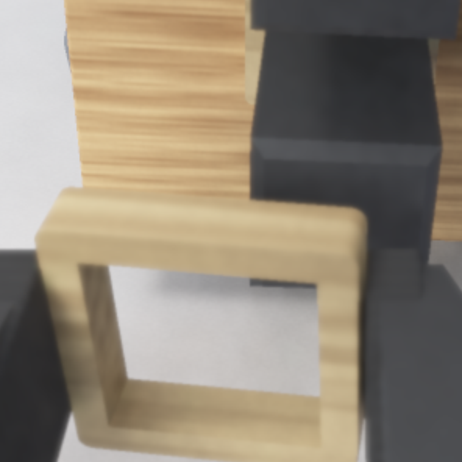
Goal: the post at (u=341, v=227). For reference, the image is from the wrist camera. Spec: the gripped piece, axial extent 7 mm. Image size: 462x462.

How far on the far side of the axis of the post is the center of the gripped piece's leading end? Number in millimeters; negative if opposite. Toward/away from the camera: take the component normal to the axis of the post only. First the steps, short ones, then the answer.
Leading end at [221, 311], post at [341, 227]
Gap along the axis ≈ 13.1 mm
Pushed straight on, it lands at [232, 232]
Its miss has a component of 12.7 px further from the camera
Scale that way ≈ 7.22 px/mm
Offset = 12.7 / 7.22 = 1.8 mm
Answer: 1.8
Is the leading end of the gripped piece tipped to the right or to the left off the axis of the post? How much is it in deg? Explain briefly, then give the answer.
Leading end at [221, 311]
10 mm back along its center line: [197, 385]
If it were straight, that would be at [210, 383]
The difference has a component of 13.7 px to the left
At about 10.82 px/mm, that's 13.7 / 10.82 = 1.3 mm
Its tail end leans asin(1.3 / 10) = 7° that way, so its leading end points to the right
Answer: right, 7°
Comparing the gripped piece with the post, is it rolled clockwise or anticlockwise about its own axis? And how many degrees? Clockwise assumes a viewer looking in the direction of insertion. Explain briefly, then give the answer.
Across its leading end, its midline runs from [80, 299] to [365, 324]
Matched to the post, that would run from [79, 293] to [365, 330]
So it's rolled about 3° anticlockwise
Answer: anticlockwise, 3°
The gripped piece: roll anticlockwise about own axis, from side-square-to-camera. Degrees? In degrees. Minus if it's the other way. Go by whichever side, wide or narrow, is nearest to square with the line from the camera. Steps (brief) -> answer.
Across its leading end, its midline runs from [80, 299] to [365, 324]
Square to the camera, that would run from [80, 267] to [359, 354]
So it's rolled about 17° anticlockwise
Answer: 17
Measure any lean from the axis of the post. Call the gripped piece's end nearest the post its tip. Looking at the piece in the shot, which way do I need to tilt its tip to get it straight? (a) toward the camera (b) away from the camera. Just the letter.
b
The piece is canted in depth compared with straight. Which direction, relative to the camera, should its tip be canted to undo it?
Away from the camera
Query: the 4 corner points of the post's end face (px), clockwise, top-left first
[264, 158], [427, 166], [413, 291], [262, 285]
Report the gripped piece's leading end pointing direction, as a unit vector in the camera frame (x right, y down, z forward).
[0.12, -0.58, 0.81]
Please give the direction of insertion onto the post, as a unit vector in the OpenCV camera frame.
[-0.01, -0.56, 0.83]
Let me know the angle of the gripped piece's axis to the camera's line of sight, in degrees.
45°
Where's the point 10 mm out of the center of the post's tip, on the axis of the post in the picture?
[341, 286]
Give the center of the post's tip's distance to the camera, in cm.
11.9 cm
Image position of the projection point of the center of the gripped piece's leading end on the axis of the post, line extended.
[341, 306]
